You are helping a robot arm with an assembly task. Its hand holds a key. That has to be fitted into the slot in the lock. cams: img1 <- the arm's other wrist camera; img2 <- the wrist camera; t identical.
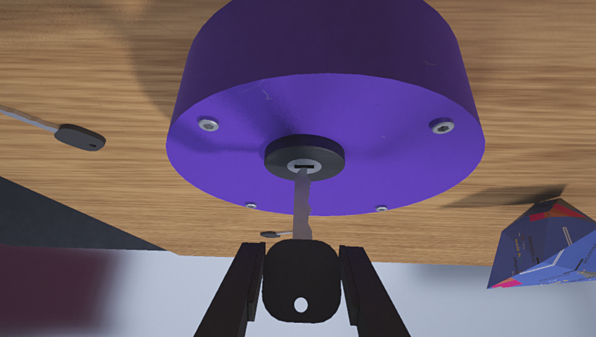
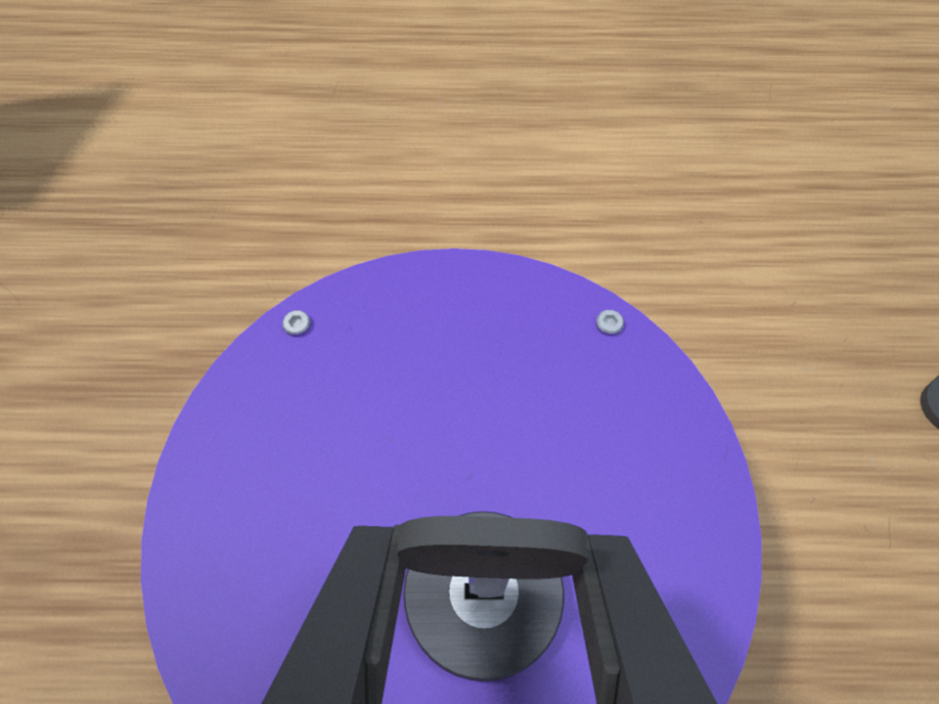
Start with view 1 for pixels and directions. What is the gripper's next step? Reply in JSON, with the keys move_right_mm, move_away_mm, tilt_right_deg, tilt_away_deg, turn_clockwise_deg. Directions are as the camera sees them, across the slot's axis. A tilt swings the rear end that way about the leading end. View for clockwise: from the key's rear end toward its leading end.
{"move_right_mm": 0.0, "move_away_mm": 0.0, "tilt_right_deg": 0, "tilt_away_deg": 0, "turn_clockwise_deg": -2}
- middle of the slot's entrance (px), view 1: (304, 166)
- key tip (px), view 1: (304, 169)
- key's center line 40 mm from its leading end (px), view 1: (301, 287)
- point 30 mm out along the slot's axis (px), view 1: (302, 250)
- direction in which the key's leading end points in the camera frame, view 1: [0.04, -0.90, 0.43]
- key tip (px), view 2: (484, 590)
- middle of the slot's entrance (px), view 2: (483, 591)
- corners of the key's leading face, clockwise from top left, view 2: (478, 583), (489, 584), (489, 597), (478, 597)
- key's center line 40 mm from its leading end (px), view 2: (491, 547)
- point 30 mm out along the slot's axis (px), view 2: (489, 562)
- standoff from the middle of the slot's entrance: 1.1 mm
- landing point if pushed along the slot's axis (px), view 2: (483, 591)
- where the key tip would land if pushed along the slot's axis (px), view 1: (304, 166)
